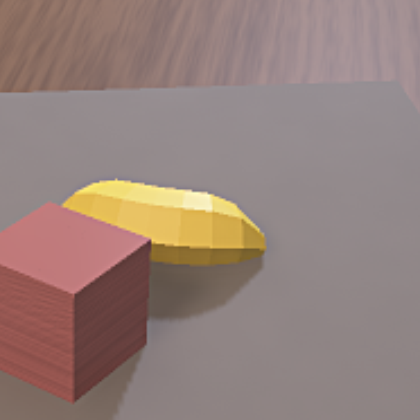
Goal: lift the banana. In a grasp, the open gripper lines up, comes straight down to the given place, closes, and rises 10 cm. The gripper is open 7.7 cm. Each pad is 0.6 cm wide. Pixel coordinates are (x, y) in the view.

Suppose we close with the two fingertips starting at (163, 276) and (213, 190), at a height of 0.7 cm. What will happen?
It's held firmly, and lifts cleanly.
